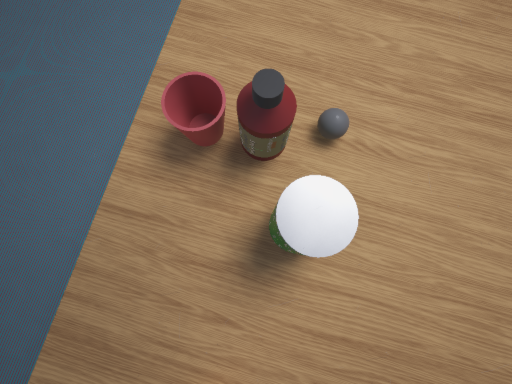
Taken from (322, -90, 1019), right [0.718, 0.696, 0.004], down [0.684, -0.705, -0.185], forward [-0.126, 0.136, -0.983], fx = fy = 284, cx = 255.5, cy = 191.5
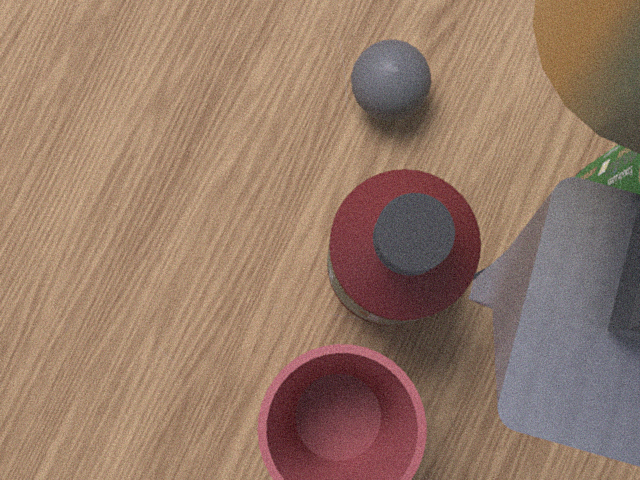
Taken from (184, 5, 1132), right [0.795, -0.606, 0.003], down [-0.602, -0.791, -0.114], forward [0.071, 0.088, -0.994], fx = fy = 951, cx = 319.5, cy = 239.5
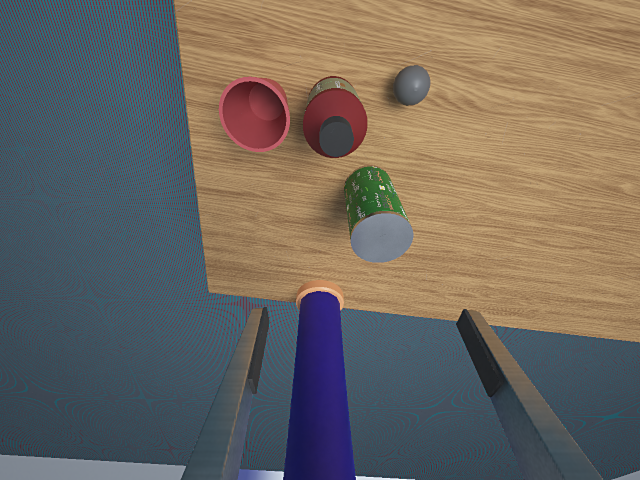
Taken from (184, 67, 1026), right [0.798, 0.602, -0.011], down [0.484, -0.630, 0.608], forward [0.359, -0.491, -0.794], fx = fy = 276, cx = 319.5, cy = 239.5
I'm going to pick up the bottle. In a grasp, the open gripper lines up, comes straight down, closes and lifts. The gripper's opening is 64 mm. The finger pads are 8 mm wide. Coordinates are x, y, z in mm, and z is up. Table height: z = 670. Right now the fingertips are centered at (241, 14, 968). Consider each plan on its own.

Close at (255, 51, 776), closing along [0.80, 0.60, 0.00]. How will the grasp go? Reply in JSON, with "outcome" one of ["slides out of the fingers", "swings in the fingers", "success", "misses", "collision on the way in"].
{"outcome": "collision on the way in"}

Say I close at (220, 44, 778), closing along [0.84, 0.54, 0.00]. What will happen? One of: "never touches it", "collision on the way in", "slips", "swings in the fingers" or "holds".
never touches it

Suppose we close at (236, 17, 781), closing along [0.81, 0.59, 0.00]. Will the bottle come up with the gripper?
Yes

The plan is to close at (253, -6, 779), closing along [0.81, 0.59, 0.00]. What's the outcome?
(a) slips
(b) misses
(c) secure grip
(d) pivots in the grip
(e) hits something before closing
b

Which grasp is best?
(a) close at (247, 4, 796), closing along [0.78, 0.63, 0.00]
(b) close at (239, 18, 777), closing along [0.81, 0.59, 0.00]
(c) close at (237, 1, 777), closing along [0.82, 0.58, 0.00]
(b)

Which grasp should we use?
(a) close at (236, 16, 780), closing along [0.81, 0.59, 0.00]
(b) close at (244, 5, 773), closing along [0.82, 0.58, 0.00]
(a)

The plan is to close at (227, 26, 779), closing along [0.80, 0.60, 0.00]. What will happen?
It slips out as the fingers close.

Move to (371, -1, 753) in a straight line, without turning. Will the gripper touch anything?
Yes
